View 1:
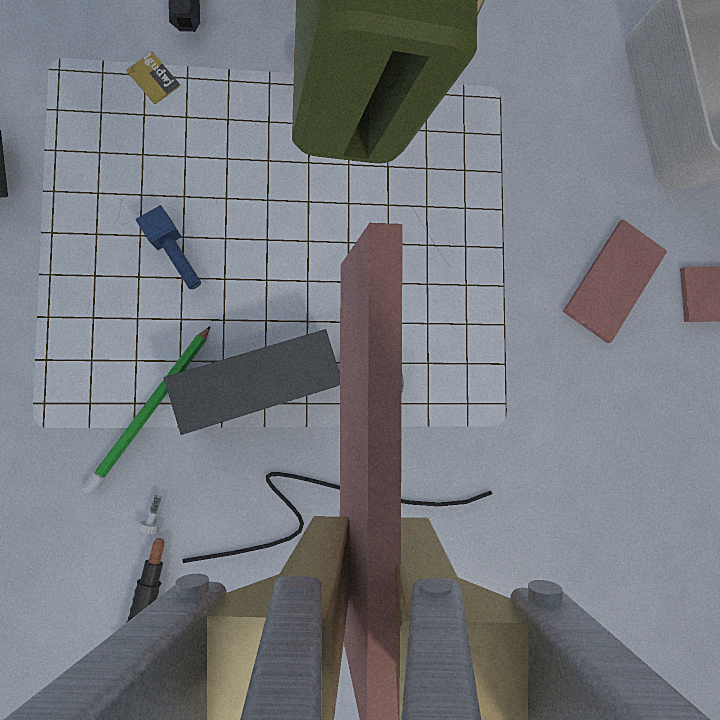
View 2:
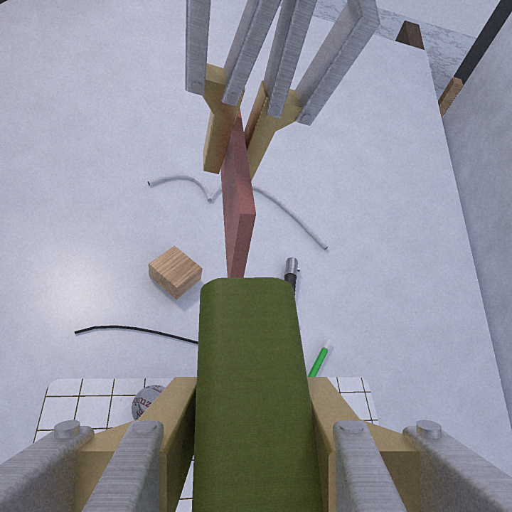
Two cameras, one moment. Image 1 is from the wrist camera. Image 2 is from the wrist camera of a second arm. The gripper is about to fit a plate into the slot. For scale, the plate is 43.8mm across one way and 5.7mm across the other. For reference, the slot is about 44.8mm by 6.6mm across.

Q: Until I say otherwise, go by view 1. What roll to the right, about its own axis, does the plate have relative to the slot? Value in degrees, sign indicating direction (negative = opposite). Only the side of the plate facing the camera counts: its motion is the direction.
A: -4
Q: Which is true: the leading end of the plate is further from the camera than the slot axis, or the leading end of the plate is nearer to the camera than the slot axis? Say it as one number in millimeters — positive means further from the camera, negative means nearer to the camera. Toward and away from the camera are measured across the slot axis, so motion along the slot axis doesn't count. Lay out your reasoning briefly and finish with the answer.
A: View 1: tip at (365, 247), slot at (378, 115)
View 2: tip at (240, 256), slot at (236, 322)
Let g be the gap along the axis, d the offset away from view 1's camera, and s the offset to the right in view 1
s ≈ -1.9 mm
In view 1 it looks 24.7 mm out along the axis: 0.9 g + 0.44 d = 24.7
In view 2 it looks 25.5 mm out along the axis: 0.87 g - 0.48 d + 0.14 s = 25.5
Solving: g = 28.5 mm, d = -2.1 mm
Final answer: -2.1
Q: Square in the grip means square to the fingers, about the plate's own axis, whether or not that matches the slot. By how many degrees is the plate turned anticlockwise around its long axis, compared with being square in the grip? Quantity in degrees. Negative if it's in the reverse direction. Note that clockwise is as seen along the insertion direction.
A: -10
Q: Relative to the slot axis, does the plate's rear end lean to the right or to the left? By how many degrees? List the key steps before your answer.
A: Tip at (365, 247)
50 mm back along its center line: (364, 489)
If it were straight, that would be at (358, 492)
The difference has a component of 5.5 px to the right
At about 4.86 px/mm, that's 5.5 / 4.86 = 1.1 mm
Its rear end leans asin(1.1 / 50) = 1° that way, so its tip points to the left
Final answer: right, 1°
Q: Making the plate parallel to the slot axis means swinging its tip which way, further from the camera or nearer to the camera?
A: further
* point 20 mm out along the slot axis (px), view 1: (375, 209)
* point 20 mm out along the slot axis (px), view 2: (235, 276)
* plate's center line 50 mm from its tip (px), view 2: (233, 179)
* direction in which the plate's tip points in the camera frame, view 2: [0.10, 0.74, -0.67]
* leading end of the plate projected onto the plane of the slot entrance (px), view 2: (243, 320)
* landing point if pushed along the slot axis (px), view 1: (369, 110)
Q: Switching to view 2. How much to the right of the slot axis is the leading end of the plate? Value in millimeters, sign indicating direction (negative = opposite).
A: +2.4
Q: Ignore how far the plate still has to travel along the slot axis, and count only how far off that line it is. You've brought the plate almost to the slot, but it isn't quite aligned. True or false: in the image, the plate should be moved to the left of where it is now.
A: True
